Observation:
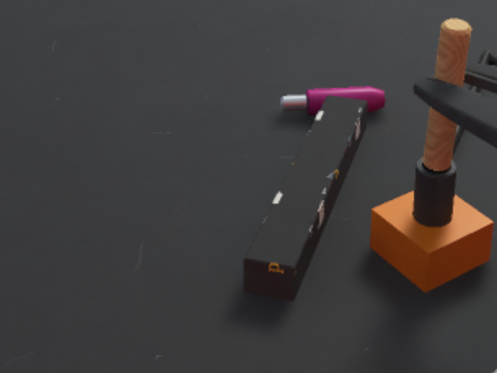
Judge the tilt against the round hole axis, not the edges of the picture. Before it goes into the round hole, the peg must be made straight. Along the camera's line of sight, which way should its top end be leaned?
Away from the camera
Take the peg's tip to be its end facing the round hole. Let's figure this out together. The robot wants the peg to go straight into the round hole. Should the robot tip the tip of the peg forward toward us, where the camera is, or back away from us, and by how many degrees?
Forward toward us, 2 degrees.
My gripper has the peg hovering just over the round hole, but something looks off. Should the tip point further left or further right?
Further right.
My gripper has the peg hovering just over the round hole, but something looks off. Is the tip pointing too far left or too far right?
Too far left.
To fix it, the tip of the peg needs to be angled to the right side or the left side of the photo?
It needs to be angled to the right side.
